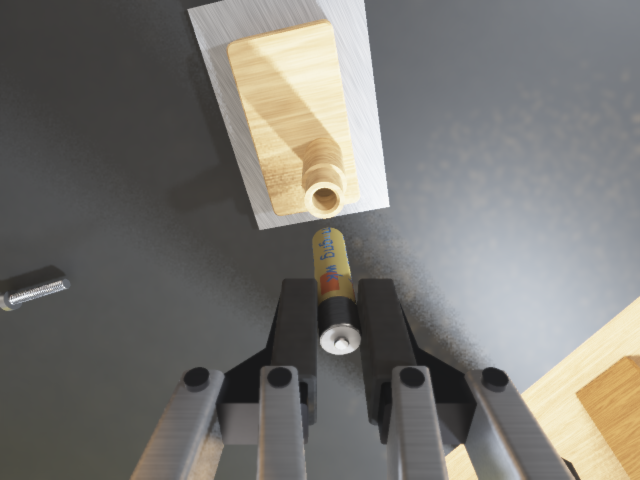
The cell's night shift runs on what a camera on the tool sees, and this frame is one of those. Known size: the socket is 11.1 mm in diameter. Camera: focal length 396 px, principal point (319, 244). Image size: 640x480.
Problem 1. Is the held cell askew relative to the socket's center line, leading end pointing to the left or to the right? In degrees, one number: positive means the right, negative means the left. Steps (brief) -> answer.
Leading end at (328, 240)
30 mm back along its center line: (336, 301)
If it were straight, that would be at (330, 298)
The difference has a component of 5.6 px to the right
At about 3.75 px/mm, that's 5.6 / 3.75 = 1.5 mm
Its back end leans asin(1.5 / 30) = 3° that way, so its leading end points to the left
Answer: -3

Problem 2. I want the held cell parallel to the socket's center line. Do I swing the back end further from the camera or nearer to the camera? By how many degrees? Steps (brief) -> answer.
If it were straight, the held cell would be seen about 31° from end-on
It's seen about 33° from end-on
Its back end leans 33 - 31 = 2° further from the camera, so its leading end points nearer to the camera
Answer: nearer, 2 degrees

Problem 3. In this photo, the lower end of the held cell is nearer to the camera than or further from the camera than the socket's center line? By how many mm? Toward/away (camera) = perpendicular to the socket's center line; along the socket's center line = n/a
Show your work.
Leading end at (328, 240), socket at (324, 200)
Gap along the axis ≈ 44.2 mm
Pushed straight in, it lands at (326, 186)
Its miss has a component of 13.8 px nearer to the camera
Scale that way ≈ 2.13 px/mm
Offset = 13.8 / 2.13 = 6.5 mm
Answer: nearer, 6.5 mm
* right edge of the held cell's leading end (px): (343, 239)
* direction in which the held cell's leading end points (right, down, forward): [-0.05, -0.55, 0.83]
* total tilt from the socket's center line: 3 degrees
